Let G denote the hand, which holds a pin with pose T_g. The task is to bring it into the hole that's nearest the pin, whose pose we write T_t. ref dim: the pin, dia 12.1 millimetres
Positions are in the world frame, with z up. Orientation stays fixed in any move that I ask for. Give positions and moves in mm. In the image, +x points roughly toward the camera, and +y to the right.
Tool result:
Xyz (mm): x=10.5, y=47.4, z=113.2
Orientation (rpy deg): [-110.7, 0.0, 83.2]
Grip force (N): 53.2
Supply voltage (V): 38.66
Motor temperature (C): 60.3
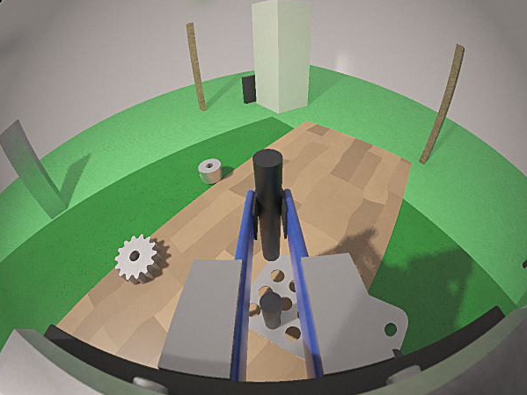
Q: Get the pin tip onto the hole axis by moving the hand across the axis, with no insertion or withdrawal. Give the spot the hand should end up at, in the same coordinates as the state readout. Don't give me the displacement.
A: x=11.8, y=52.0, z=113.2
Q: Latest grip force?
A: 53.2 N
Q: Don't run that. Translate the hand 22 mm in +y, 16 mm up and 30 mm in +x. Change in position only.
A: x=30.0, y=22.0, z=16.0
